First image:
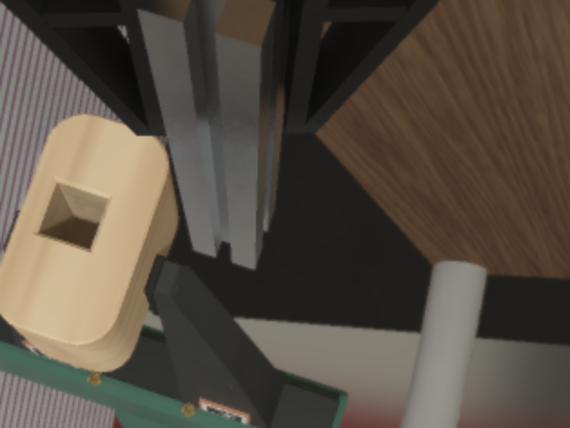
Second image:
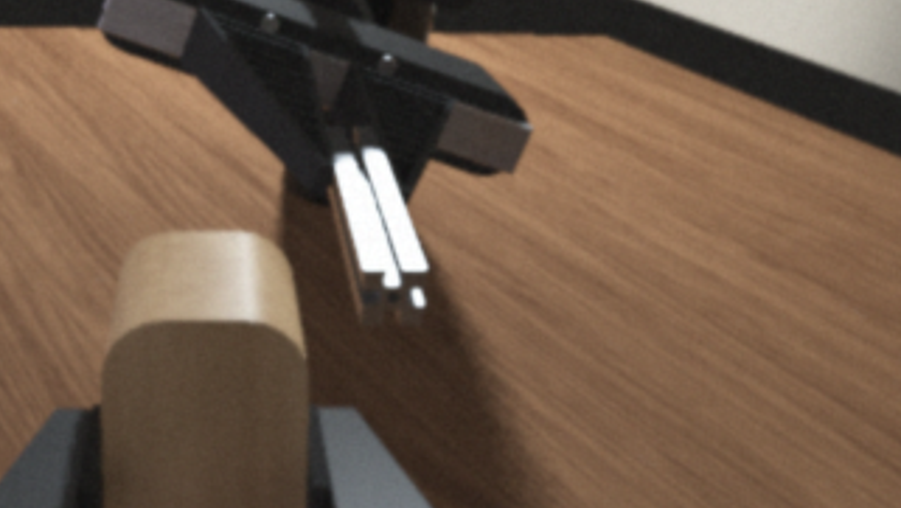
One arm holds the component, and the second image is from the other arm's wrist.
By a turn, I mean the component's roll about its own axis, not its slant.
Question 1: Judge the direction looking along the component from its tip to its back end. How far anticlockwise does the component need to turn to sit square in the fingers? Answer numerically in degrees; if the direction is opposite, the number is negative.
-19

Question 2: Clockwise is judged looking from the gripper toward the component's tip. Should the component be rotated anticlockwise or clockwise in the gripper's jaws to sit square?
anticlockwise

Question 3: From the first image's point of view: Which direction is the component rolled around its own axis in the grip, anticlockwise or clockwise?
clockwise

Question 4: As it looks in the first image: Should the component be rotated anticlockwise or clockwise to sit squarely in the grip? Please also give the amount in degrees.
19° anticlockwise
